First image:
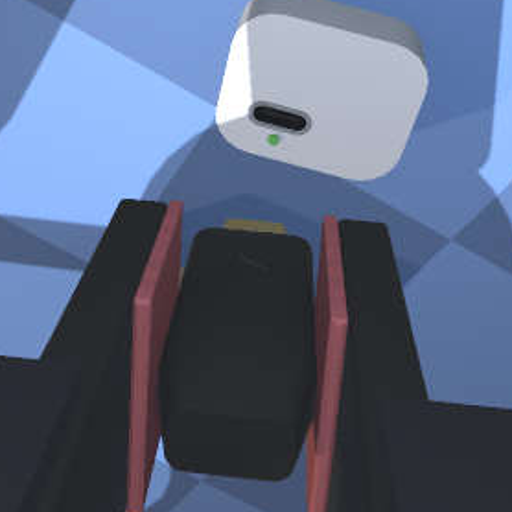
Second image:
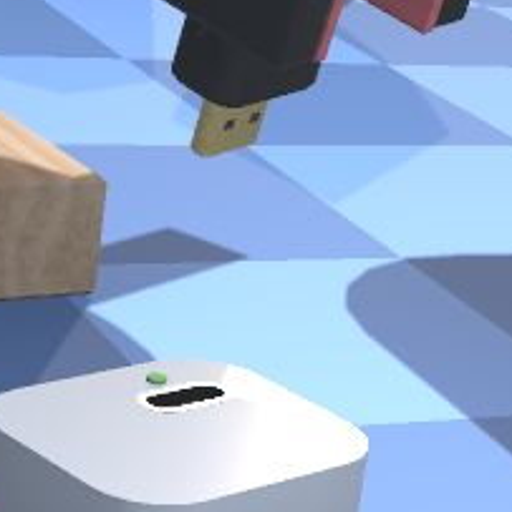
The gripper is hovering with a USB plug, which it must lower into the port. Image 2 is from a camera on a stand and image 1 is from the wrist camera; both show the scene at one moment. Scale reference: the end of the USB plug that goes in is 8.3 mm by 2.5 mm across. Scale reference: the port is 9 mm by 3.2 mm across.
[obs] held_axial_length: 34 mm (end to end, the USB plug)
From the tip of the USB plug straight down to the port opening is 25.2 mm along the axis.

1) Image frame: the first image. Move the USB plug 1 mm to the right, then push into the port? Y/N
No. Tilt the USB plug's rear end 2° to the left and 13° further from the camera, pivoting on its tip. Turn it 10° clockwise, as seen from its rear end. Then make that move, and push it straight in.
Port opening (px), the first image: (279, 118)
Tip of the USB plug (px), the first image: (255, 228)
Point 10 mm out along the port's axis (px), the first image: (272, 156)
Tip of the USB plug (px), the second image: (222, 145)
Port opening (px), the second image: (186, 396)
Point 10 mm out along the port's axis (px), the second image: (198, 299)
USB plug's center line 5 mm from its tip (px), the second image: (236, 98)
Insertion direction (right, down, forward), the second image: [-0.13, 0.94, 0.30]
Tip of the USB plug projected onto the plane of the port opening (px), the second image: (190, 395)
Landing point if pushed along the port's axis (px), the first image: (275, 117)
